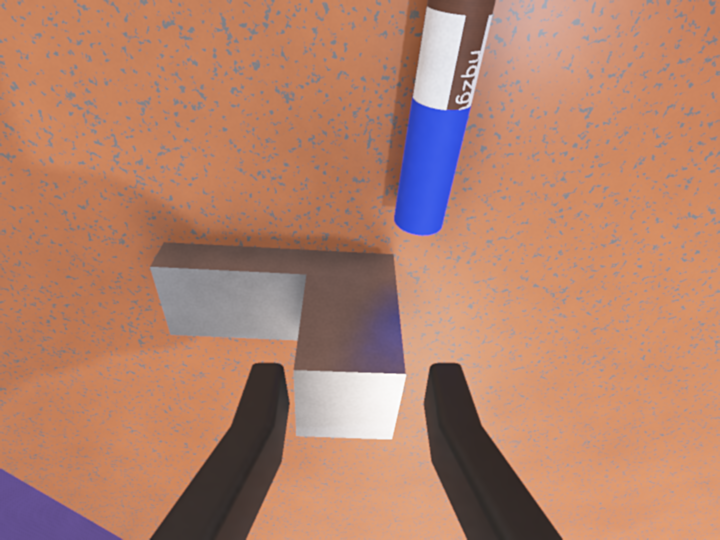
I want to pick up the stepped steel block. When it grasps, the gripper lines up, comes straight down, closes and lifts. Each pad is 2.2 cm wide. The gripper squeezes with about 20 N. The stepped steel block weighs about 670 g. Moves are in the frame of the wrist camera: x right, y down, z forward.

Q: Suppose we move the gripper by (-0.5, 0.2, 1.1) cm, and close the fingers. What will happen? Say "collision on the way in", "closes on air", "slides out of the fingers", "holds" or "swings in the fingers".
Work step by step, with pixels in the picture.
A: Open fingertips: (276, 384) and (404, 384)
Their height above the table: 4.6 cm
Way in: clear.
The fingers overlap it by 0.9 cm from their tips.
Width at the pads: 3.1 cm
Once gripped, the pads press on it head-on.
Weight: about 670 g
Center of mass: (312, 324), 1.3 cm horizontally from the middle of where it's gripped
The pads can hold that.
Answer: holds

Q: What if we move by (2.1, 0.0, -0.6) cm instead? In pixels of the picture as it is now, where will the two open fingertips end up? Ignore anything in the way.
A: (359, 392) and (505, 392)

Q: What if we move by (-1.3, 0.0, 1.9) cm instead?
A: (258, 371) and (380, 371)

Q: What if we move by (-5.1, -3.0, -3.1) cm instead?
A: (37, 291) and (220, 291)
